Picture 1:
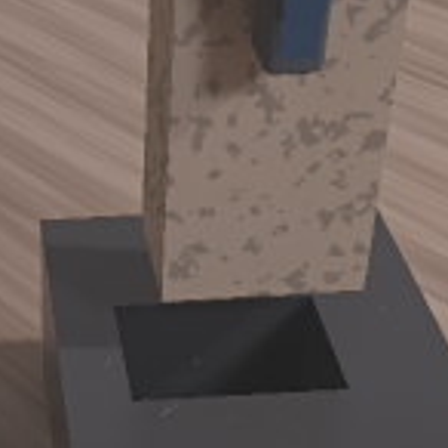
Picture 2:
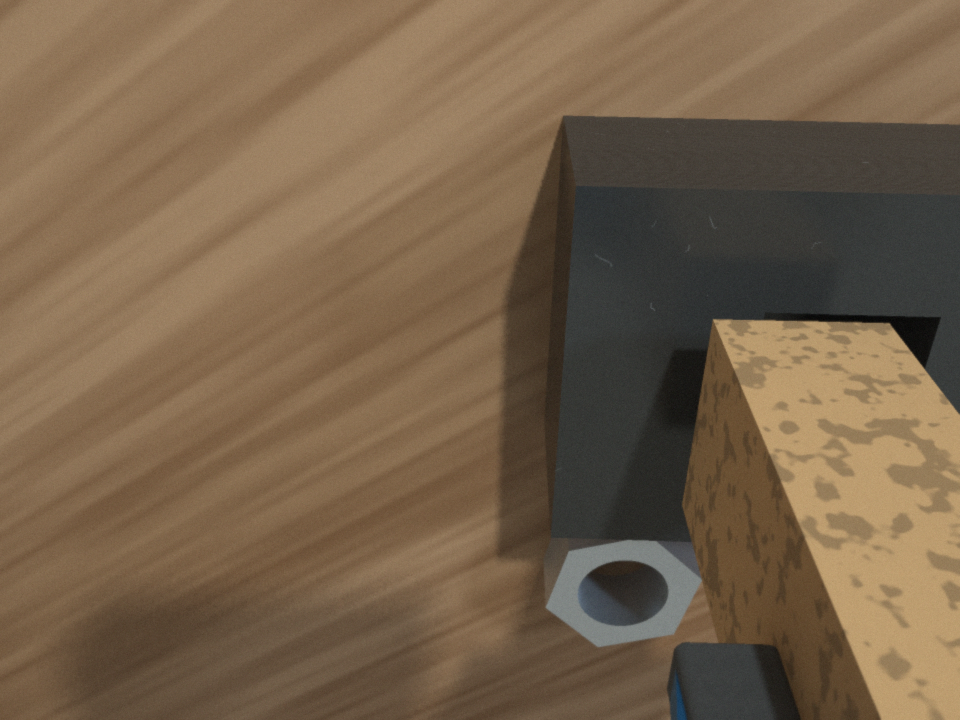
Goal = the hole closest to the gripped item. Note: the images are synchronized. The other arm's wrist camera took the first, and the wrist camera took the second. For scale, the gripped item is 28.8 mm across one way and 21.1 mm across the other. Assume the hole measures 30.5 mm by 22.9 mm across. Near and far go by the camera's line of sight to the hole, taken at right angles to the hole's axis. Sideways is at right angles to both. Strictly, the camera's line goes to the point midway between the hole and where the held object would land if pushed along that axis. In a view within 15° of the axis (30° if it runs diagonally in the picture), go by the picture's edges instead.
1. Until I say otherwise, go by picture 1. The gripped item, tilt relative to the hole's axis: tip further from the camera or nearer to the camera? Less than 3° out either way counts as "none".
none
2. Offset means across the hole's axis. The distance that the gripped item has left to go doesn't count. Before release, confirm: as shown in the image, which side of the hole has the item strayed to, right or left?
Right
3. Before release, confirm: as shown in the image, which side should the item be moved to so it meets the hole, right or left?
Left
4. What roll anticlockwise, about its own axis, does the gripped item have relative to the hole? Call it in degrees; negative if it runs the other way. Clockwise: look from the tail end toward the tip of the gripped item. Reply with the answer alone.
0
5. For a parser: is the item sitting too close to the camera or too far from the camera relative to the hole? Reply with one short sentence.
It is too far from the camera.
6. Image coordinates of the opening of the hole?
[225, 345]
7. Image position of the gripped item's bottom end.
[247, 255]
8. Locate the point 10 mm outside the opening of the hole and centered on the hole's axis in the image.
[230, 289]
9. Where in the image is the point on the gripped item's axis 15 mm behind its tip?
[255, 167]
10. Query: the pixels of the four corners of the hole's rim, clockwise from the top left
[112, 305], [311, 294], [349, 389], [131, 401]
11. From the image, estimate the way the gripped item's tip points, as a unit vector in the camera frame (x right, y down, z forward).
[0.06, 0.80, 0.60]
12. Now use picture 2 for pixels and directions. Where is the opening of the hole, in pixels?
[828, 411]
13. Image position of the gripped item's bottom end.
[778, 418]
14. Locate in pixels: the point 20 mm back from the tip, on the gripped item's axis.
[825, 522]
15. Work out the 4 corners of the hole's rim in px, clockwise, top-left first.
[765, 312], [941, 317], [884, 499], [728, 495]
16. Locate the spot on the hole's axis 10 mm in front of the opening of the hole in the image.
[851, 454]
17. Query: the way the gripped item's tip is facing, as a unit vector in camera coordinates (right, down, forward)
[0.02, -0.51, 0.86]
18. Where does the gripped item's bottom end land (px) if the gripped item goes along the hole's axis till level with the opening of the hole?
[761, 382]
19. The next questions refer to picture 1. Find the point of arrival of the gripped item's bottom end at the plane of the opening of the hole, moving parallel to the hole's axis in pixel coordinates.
[243, 304]
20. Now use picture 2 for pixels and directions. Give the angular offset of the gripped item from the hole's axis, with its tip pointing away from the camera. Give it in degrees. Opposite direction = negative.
0
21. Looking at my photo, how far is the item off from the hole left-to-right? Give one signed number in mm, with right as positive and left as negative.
-6 mm
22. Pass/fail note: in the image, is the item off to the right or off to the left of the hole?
Off to the left
